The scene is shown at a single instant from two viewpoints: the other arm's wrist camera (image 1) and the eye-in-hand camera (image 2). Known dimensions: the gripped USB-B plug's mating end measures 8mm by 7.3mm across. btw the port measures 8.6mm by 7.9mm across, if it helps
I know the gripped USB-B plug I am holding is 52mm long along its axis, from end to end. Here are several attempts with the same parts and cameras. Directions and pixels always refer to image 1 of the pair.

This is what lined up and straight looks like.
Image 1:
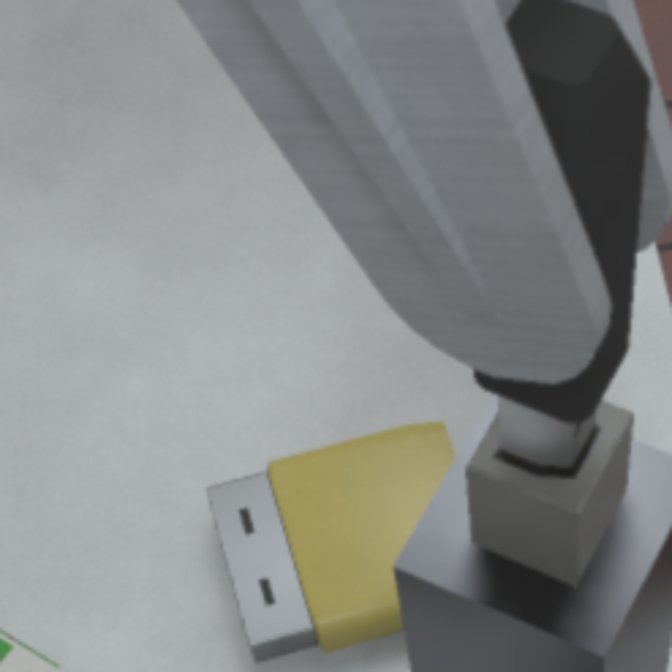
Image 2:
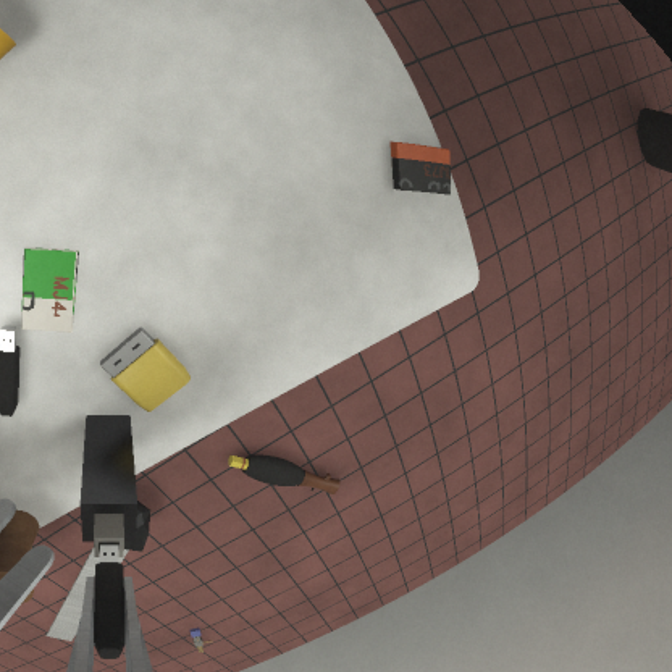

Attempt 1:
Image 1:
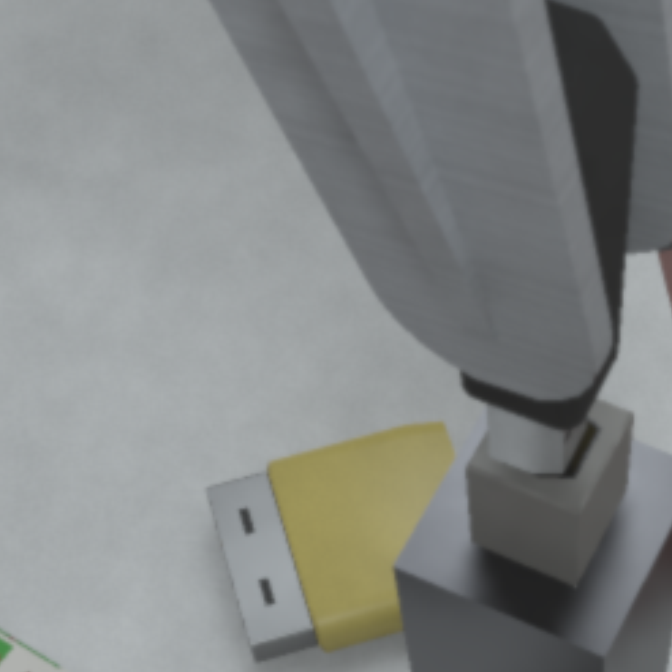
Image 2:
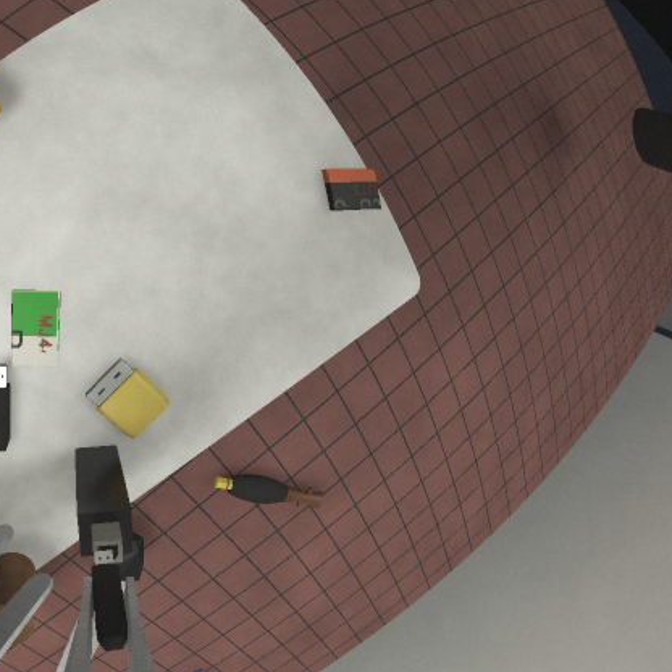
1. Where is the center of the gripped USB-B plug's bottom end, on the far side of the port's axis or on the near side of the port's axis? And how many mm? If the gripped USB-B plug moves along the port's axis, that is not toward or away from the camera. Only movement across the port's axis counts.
near side, 2 mm
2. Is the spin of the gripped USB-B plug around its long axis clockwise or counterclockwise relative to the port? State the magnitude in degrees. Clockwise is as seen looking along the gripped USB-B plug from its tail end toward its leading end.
counterclockwise, 1°
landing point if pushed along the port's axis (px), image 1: [540, 454]
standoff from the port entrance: 3 mm
